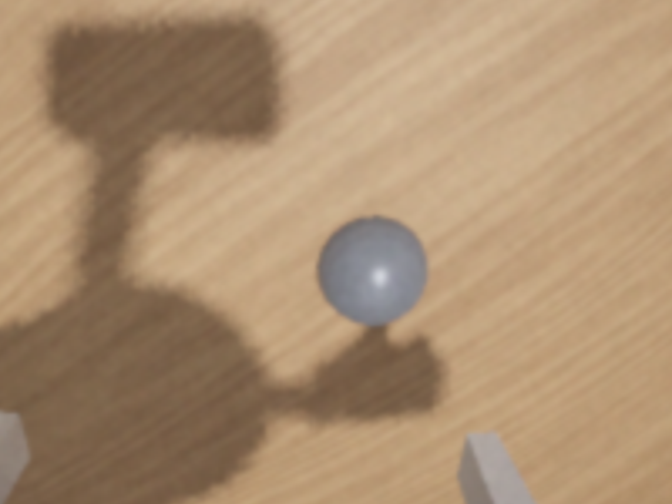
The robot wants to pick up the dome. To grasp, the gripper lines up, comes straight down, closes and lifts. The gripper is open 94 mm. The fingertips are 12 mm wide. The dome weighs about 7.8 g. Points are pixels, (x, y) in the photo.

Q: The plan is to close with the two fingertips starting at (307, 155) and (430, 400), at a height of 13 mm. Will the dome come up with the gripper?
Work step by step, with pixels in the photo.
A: Way in: clear.
The fingers overlap it by 6 mm from their tips.
They meet a corner or a slope.
That's too steep for friction to hold.
Answer: No.
